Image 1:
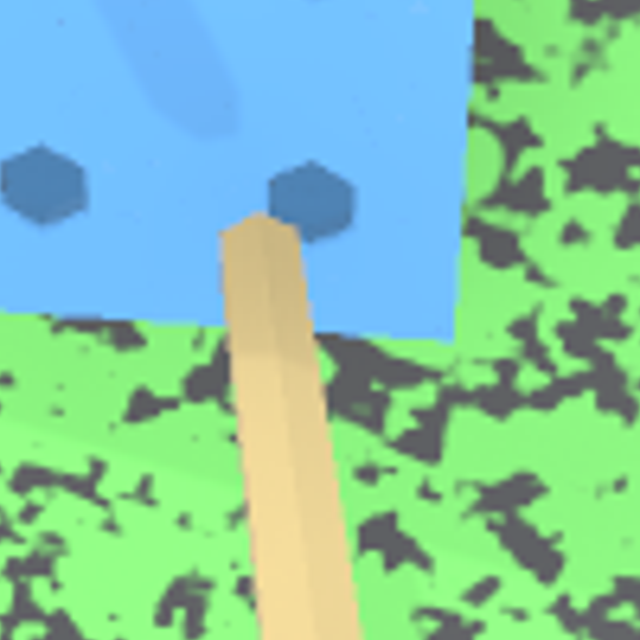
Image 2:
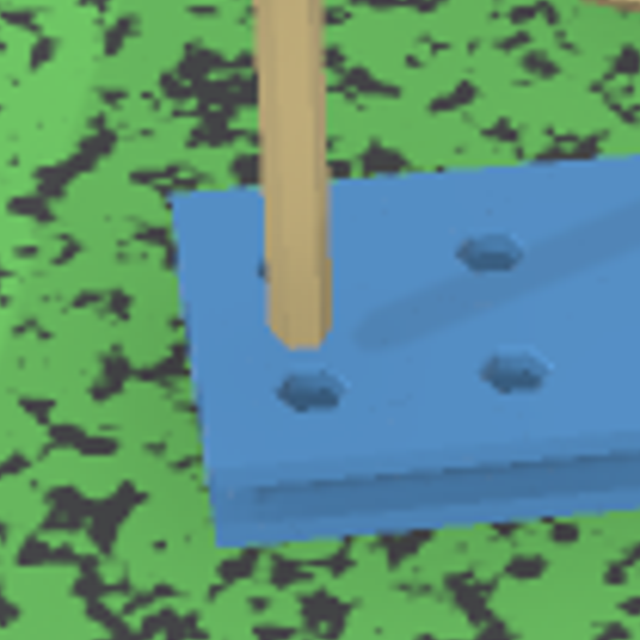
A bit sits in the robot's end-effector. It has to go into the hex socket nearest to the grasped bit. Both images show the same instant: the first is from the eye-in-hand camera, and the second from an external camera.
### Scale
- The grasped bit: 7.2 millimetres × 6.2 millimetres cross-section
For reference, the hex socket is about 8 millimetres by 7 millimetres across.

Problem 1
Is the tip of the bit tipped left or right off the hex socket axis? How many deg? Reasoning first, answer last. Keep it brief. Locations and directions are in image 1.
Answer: Tip at [258, 246]
30 mm back along its center line: [290, 488]
If it were straight, that would be at [215, 487]
The difference has a component of 74.2 px right
At about 14.45 px/mm, that's 74.2 / 14.45 = 5.1 mm
Its back end leans asin(5.1 / 30) = 10° that way, so its tip points left
=> Left, 10°
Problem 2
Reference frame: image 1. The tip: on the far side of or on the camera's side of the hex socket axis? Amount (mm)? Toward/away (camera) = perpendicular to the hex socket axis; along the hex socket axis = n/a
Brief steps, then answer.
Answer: Image 1: tip at [258, 246], hex socket at [309, 206]
Image 2: tip at [301, 329], hex socket at [311, 388]
Let g be the gap along the axis, d the offset away from image 1's camera, and s the offset to the right in image 1
s ≈ -3.5 mm
In image 1 it looks 3.8 mm out along the axis: 0.55 g + 0.84 d + 0.01 s = 3.8
In image 2 it looks 6.6 mm out along the axis: 0.77 g + 0.03 d - 0.63 s = 6.6
Solving: g = 5.7 mm, d = 0.8 mm
=> Far side, 0.8 mm
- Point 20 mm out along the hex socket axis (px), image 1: [287, 351]
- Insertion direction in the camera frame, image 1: [0.08, -0.47, 0.88]
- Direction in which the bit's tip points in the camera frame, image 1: [-0.10, -0.47, 0.88]
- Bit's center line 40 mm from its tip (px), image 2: [291, 81]
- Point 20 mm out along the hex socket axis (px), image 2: [303, 247]
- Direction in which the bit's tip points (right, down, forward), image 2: [-0.07, 0.55, 0.83]
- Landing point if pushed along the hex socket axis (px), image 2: [303, 368]
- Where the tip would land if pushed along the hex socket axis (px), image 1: [265, 208]
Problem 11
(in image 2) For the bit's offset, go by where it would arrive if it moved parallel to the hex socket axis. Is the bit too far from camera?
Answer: Yes
